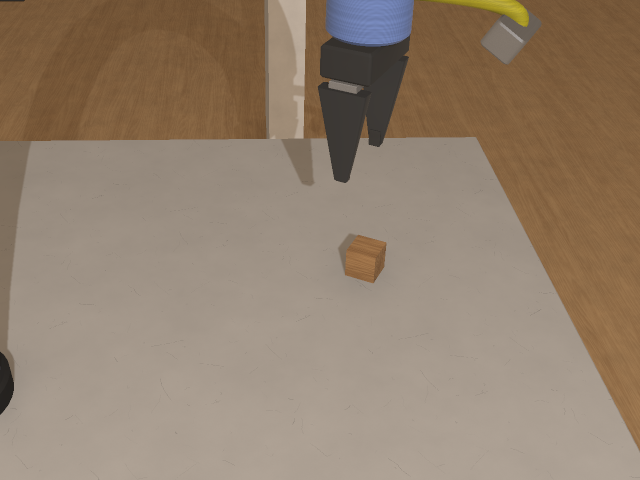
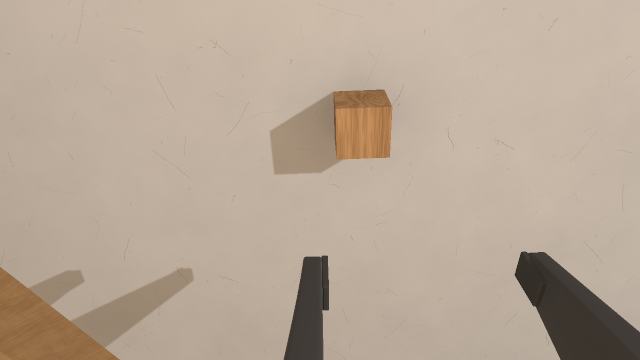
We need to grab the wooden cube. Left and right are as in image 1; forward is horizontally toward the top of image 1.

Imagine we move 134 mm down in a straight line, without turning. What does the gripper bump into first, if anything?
The table
